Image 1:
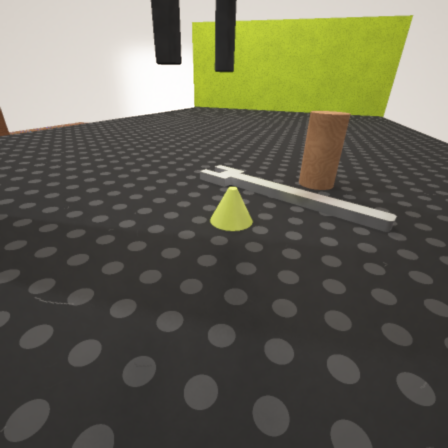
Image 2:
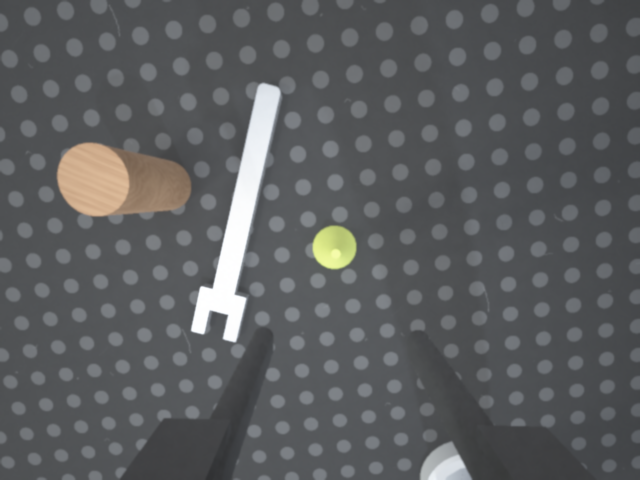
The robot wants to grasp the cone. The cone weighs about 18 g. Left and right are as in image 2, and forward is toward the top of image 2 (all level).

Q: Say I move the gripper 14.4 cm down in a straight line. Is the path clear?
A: No.
